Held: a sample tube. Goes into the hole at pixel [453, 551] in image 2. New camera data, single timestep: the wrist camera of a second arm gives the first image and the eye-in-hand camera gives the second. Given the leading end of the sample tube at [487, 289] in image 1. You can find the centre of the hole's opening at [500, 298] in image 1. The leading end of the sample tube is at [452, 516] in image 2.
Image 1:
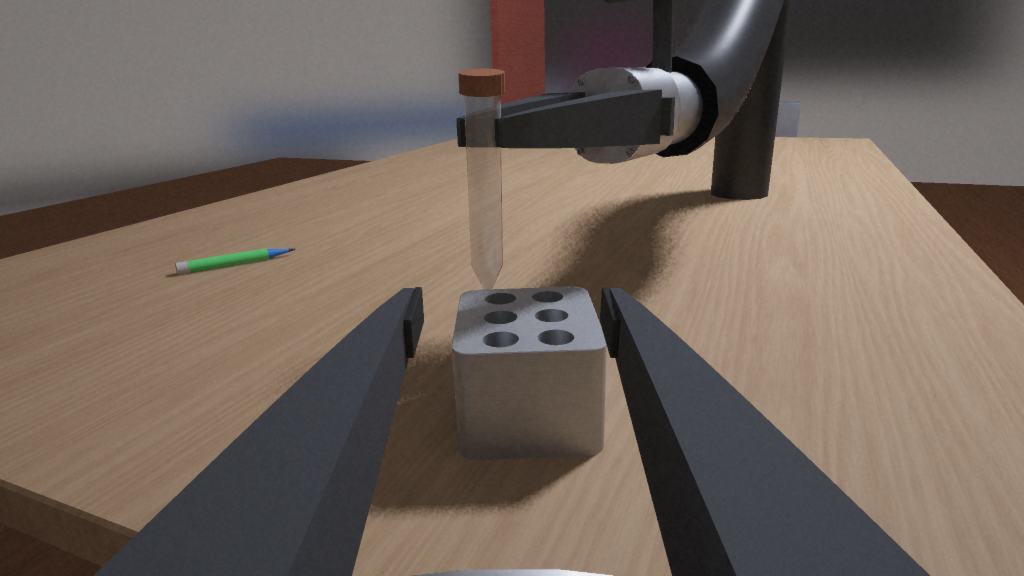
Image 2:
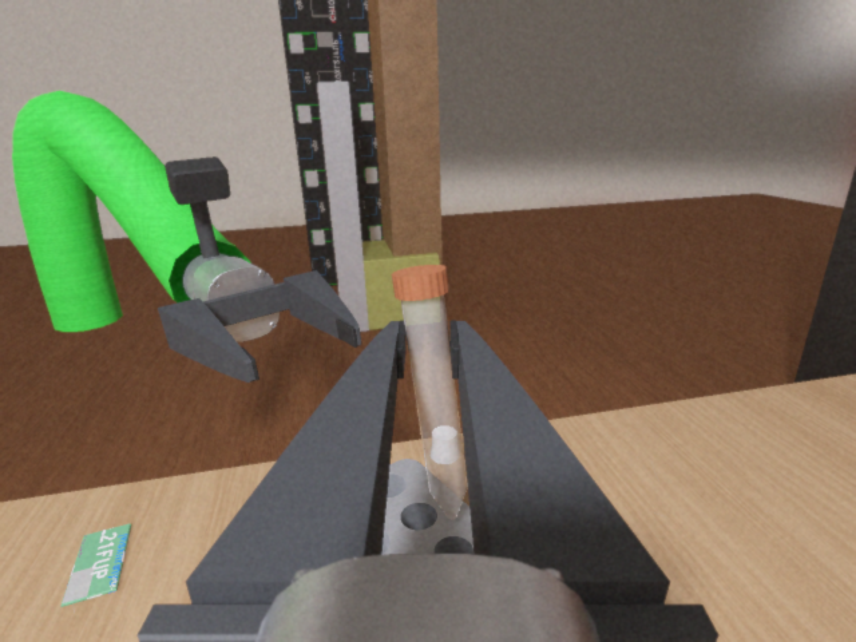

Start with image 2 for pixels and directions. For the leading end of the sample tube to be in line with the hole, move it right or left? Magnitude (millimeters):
0 mm
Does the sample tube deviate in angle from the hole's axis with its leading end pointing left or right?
right
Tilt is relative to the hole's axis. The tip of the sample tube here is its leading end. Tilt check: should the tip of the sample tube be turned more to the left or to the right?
left
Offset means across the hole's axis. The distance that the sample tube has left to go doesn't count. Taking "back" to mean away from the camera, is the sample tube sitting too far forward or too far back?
too far back
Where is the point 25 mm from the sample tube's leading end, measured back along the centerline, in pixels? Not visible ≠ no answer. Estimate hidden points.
[445, 466]
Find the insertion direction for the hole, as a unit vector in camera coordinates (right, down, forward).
[0.03, 0.92, 0.38]
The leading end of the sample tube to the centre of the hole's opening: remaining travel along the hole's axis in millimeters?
9 mm
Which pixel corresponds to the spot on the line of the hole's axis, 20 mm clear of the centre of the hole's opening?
[453, 514]
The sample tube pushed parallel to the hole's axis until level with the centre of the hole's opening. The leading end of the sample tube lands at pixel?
[452, 531]
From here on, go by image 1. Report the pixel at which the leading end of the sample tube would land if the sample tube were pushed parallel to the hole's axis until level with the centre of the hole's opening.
[488, 305]
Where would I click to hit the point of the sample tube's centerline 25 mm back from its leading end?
[486, 245]
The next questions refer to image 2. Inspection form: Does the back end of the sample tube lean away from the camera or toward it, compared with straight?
The back end leans 5.4° away from the camera.
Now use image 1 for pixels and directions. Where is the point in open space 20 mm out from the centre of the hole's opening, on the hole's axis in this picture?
[499, 263]
